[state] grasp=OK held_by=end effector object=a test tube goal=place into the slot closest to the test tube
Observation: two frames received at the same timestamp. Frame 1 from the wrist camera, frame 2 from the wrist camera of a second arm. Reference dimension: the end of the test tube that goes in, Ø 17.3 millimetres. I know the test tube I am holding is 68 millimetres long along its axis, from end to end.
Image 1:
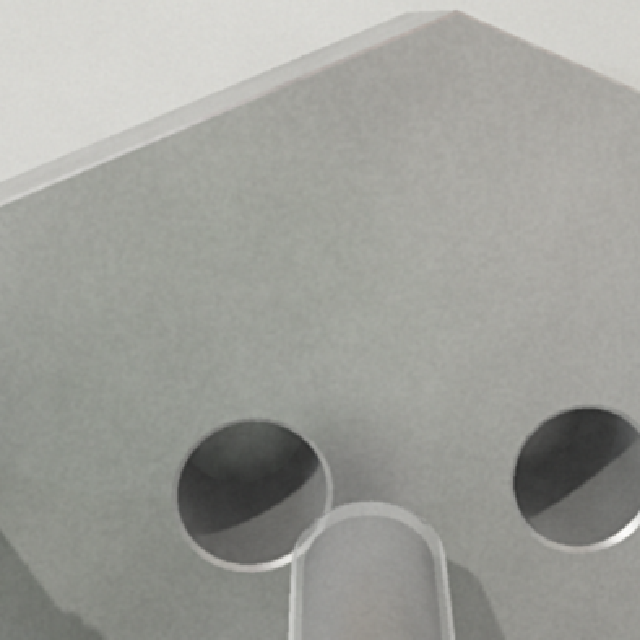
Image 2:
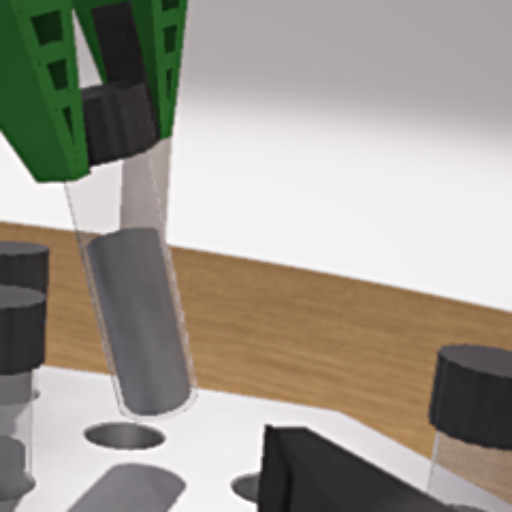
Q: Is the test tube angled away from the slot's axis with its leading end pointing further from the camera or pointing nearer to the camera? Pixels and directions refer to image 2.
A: further

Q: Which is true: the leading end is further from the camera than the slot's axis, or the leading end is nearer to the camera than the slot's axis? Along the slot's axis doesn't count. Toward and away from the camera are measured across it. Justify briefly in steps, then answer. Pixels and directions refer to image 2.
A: Image 2: leading end at (159, 404), slot at (124, 435)
Image 1: leading end at (368, 558), slot at (253, 495)
Let g be the gap along the axis, d the offset away from image 2's camera, and s the offset to the right in image 2
s ≈ 7.2 mm
In image 2 it looks 7.0 mm out along the axis: 0.94 g + 0.34 d - 0.01 s = 7.0
In image 1 it looks 9.2 mm out along the axis: 0.35 g - 0.8 d - 0.48 s = 9.2
Solving: g = 11.4 mm, d = -10.8 mm
Final answer: nearer

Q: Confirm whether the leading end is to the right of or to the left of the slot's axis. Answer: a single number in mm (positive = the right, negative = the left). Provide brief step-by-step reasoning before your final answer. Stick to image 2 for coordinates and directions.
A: Leading end at (159, 404), slot at (124, 435)
Gap along the axis ≈ 11.5 mm
Pushed straight in, it lands at (155, 454)
Its miss has a component of 32.1 px to the right
Scale that way ≈ 4.49 px/mm
Offset = 32.1 / 4.49 = 7.1 mm
Final answer: 7.1

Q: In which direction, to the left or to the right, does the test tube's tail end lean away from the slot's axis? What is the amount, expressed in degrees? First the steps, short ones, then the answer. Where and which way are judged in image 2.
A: Leading end at (159, 404)
50 mm back along its center line: (108, 178)
If it were straight, that would be at (175, 169)
The difference has a component of 65.8 px to the left
At about 5.1 px/mm, that's 65.8 / 5.1 = 12.9 mm
Its tail end leans asin(12.9 / 50) = 15° that way, so its leading end points to the right
Final answer: left, 15 deg
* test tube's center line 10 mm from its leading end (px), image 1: (370, 618)
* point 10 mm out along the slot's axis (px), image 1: (258, 526)
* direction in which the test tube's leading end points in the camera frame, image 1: [-0.04, -0.43, 0.90]
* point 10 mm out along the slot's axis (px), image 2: (127, 393)
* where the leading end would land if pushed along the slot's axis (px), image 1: (355, 521)
